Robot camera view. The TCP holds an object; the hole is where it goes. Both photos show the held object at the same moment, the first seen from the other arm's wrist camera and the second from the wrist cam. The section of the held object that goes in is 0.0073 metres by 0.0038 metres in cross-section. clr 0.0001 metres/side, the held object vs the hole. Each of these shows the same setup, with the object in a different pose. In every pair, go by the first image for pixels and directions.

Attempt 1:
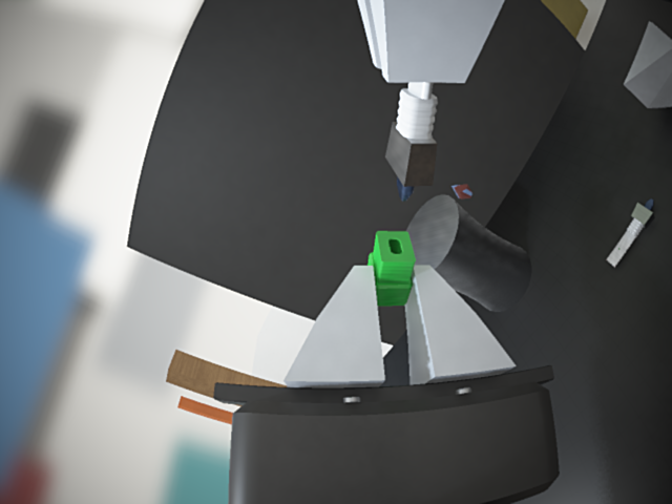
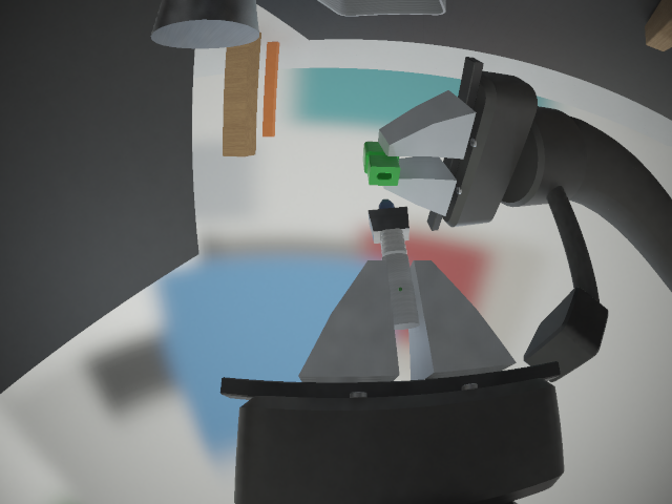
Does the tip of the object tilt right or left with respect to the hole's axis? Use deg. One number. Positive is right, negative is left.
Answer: 0
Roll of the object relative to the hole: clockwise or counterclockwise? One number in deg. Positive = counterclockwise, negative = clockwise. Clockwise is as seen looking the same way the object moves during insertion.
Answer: 9
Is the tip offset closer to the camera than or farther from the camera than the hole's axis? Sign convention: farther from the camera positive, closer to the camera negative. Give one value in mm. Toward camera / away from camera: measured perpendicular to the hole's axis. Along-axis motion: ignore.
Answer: 1.8
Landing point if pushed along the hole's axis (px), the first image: x=394, y=242

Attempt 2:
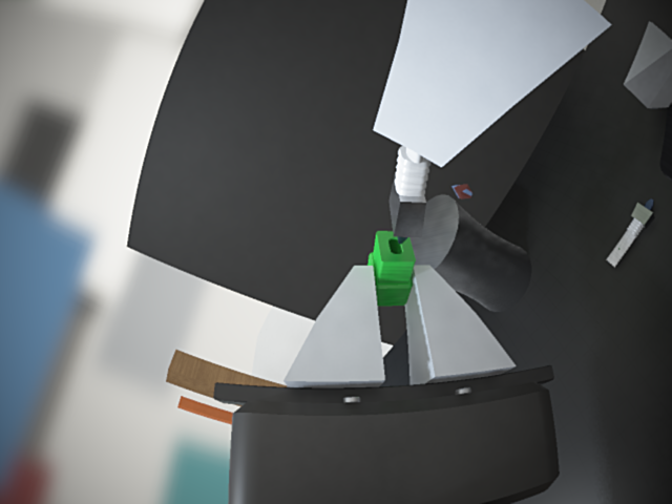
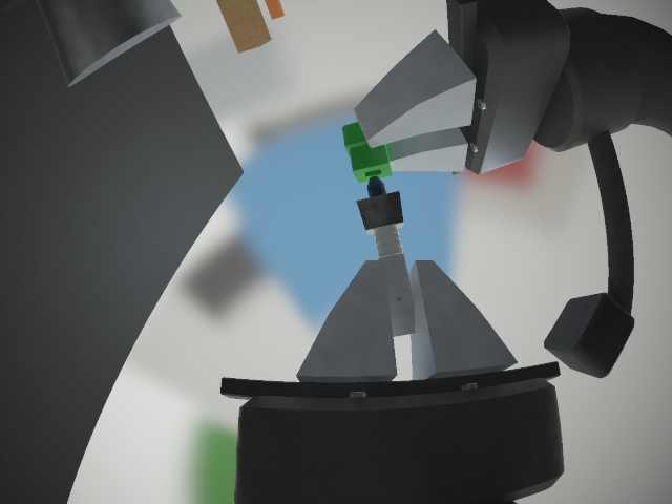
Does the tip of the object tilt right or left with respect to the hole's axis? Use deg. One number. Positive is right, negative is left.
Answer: 1
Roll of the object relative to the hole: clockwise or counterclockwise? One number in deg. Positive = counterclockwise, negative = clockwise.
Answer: -4
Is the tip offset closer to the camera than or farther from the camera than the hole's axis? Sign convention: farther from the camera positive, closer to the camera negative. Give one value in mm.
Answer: 0.4
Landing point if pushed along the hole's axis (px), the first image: x=399, y=245

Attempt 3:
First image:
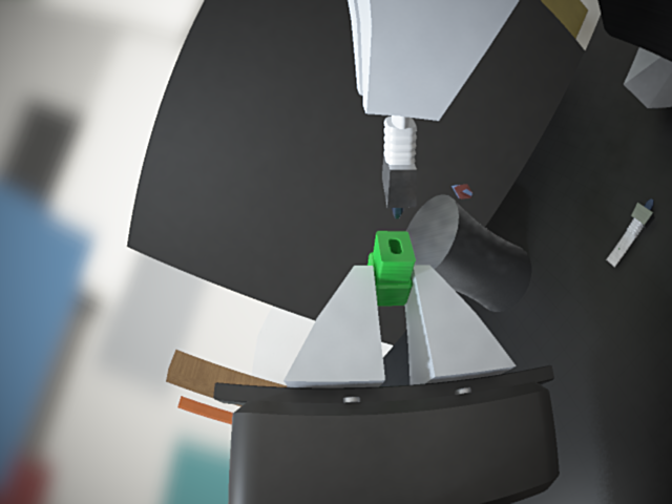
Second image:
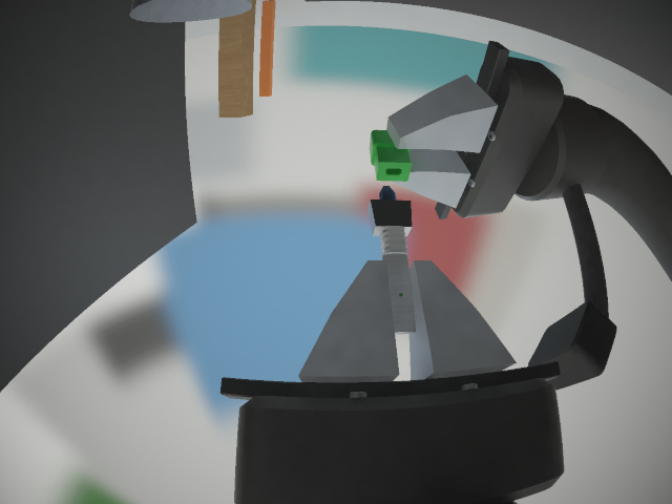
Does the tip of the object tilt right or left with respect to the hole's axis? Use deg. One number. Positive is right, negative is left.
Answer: 5
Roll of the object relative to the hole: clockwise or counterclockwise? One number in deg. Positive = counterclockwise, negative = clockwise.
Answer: -3
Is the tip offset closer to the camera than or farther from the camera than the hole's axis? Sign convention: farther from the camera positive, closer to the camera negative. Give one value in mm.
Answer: 4.4
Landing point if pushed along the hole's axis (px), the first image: x=392, y=236

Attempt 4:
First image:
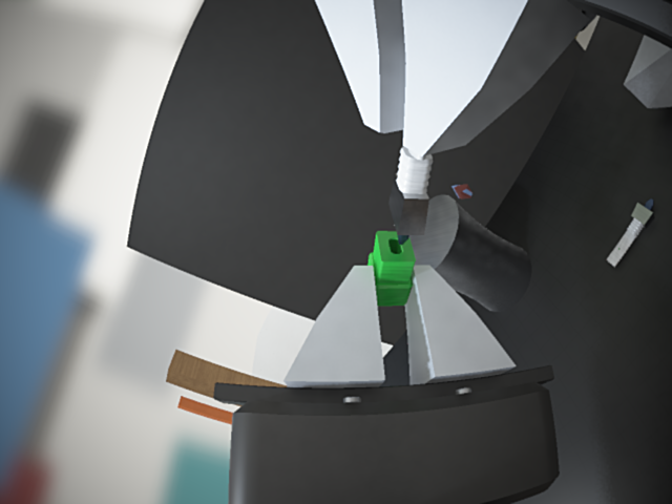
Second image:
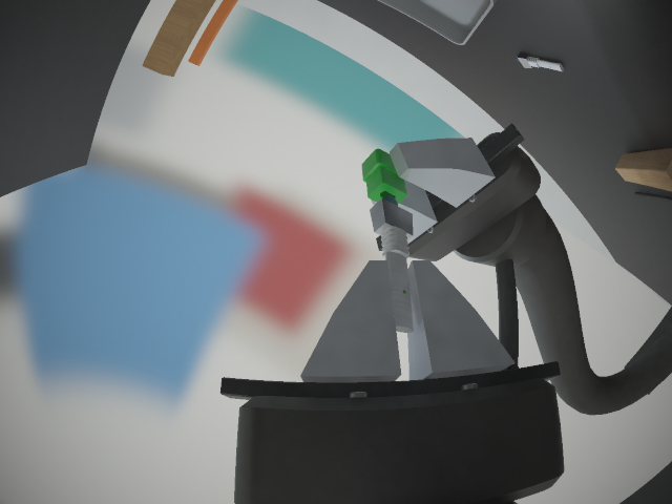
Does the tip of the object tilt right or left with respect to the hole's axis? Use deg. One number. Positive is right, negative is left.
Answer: 1
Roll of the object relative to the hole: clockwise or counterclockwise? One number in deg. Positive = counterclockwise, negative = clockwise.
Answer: 0
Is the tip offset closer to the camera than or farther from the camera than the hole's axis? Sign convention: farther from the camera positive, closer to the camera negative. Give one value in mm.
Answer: 1.3
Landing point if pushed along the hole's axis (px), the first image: x=400, y=244
